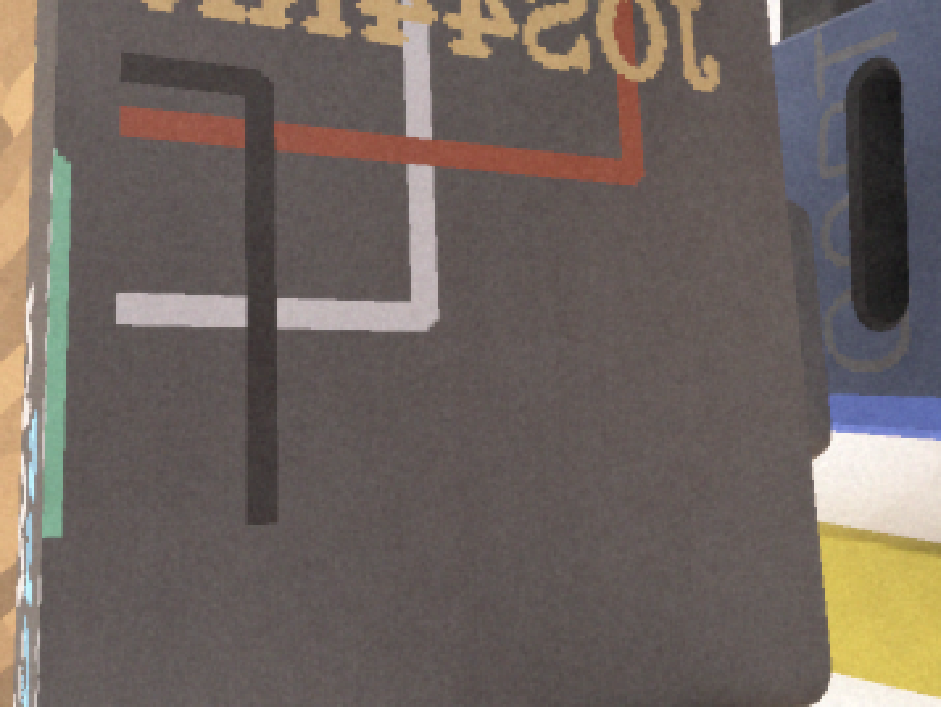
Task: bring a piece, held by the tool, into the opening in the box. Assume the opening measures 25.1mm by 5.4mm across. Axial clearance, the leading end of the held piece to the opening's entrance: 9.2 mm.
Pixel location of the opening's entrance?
[876, 193]
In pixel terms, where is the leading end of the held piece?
[802, 328]
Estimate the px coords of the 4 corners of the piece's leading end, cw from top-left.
[772, 214], [809, 202], [834, 453], [795, 454]
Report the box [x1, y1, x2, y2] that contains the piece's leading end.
[772, 202, 834, 454]
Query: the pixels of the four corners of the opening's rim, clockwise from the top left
[851, 76], [893, 61], [903, 319], [859, 321]
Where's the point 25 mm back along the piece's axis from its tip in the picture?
[573, 322]
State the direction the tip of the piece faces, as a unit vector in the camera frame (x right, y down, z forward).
[0.91, 0.04, 0.41]
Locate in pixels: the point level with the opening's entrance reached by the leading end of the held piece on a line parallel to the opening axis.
[876, 329]
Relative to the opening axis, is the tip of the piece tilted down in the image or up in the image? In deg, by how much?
1° down
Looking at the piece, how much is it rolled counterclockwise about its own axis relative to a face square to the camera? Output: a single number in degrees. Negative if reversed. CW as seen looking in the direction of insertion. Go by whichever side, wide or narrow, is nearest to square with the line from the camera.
9
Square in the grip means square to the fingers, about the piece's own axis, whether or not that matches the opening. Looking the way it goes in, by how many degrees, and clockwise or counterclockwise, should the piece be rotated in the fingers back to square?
It should be rotated 9° clockwise back to square.
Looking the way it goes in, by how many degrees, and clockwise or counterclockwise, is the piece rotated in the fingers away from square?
It's rotated 9° counterclockwise away from square.
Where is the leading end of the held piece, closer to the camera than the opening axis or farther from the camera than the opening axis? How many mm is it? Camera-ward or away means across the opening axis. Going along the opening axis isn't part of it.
1.2 mm closer
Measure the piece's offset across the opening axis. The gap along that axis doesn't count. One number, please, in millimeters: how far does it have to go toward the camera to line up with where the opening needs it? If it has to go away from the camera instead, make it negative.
-1.2 mm
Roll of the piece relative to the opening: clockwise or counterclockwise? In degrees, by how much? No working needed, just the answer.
6° counterclockwise
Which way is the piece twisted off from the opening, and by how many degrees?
Counterclockwise, 6°
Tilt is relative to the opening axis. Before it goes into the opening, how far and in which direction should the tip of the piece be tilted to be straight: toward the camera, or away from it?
2° toward the camera
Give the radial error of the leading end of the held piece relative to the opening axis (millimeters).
13.2
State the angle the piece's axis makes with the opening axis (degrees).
2
